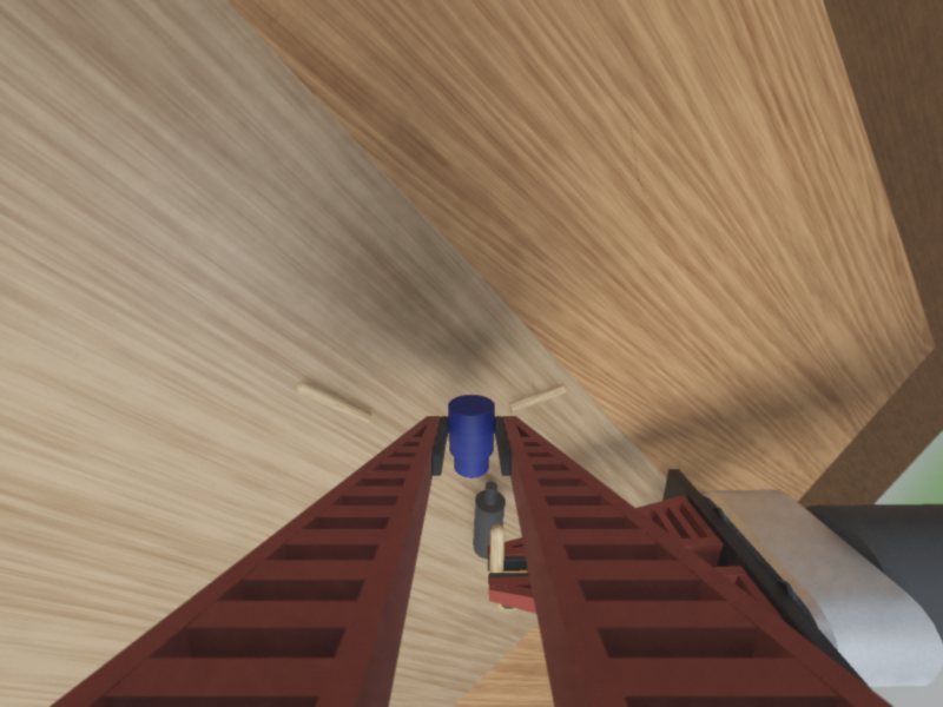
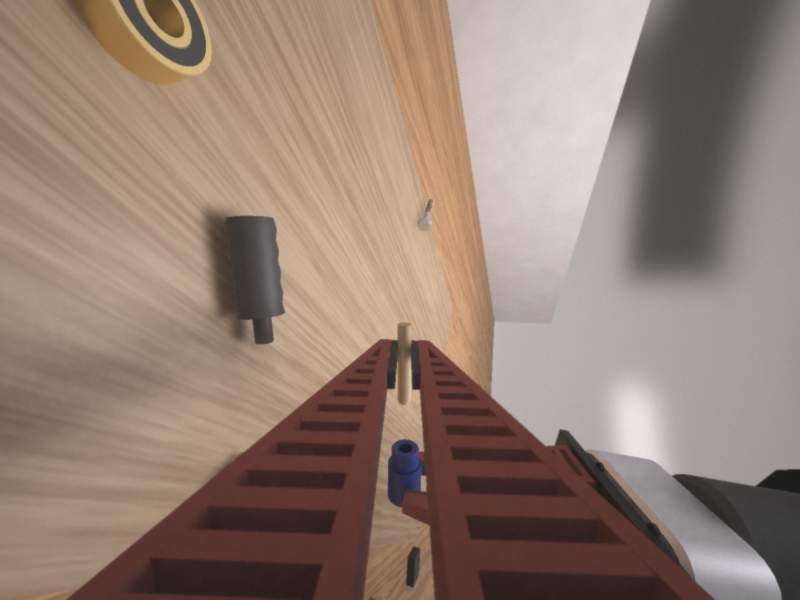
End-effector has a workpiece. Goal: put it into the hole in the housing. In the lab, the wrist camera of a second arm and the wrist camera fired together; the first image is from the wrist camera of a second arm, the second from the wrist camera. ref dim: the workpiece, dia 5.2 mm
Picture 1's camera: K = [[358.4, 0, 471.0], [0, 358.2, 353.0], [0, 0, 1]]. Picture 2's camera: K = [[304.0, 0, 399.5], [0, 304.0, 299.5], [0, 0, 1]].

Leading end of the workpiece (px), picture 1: (497, 526)
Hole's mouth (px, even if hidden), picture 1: (471, 467)
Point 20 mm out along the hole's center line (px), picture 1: (471, 514)
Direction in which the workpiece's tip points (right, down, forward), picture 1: [0.00, -0.94, -0.33]
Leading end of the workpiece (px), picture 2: (404, 404)
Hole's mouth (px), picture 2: (405, 447)
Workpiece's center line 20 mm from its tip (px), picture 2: (404, 356)
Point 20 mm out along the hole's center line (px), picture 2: (406, 406)
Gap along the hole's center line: 26.6 mm
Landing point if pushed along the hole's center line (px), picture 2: (402, 463)
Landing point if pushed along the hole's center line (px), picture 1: (499, 465)

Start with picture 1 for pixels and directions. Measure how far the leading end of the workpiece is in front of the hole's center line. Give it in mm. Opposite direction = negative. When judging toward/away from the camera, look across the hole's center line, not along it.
-1.4

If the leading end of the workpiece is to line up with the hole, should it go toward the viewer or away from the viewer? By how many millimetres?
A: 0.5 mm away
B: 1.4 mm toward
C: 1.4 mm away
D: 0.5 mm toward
B

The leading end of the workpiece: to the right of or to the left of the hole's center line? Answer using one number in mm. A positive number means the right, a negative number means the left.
9.6

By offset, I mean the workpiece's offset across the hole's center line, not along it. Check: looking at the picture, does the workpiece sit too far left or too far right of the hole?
Too far right

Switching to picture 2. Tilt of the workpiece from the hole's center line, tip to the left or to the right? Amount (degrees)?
1° right
